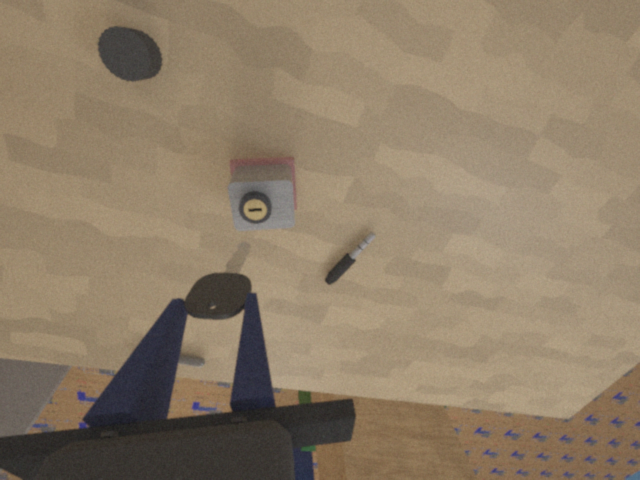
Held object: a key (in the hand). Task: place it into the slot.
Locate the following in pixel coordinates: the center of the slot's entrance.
[255, 209]
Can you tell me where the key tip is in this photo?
[245, 243]
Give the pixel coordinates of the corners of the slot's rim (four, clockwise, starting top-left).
[248, 208], [261, 207], [262, 211], [248, 212]
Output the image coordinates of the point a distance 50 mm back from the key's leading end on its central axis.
[212, 307]
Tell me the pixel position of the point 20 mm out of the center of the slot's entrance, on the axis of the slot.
[252, 224]
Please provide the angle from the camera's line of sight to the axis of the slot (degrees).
26°
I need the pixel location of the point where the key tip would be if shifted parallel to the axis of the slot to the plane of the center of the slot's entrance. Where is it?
[249, 220]
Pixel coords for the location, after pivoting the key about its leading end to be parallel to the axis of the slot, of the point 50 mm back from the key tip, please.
[233, 304]
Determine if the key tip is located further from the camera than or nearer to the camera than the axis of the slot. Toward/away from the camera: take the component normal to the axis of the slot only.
Further
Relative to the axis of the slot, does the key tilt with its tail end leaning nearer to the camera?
No
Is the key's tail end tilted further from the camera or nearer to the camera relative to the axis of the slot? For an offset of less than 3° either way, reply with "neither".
Further
